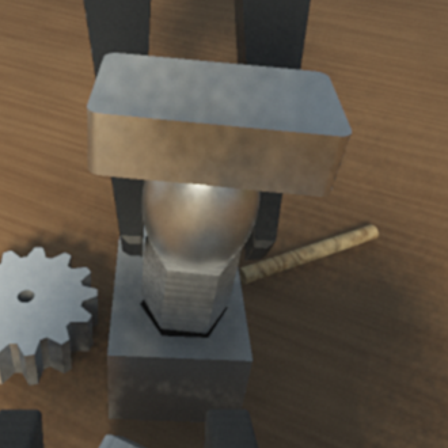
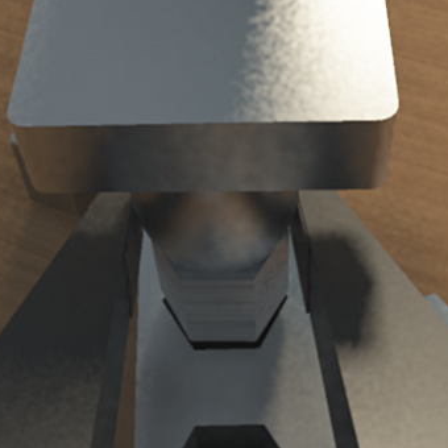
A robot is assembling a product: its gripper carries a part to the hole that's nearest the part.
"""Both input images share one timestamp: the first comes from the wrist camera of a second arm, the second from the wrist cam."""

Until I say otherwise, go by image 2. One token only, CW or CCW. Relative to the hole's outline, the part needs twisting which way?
CCW
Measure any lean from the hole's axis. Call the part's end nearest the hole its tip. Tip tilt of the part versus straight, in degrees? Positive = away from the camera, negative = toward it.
-2°
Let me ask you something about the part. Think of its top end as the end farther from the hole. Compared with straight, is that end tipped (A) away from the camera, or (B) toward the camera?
A
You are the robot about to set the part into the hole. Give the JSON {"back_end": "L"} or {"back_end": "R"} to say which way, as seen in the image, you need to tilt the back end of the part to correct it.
{"back_end": "R"}
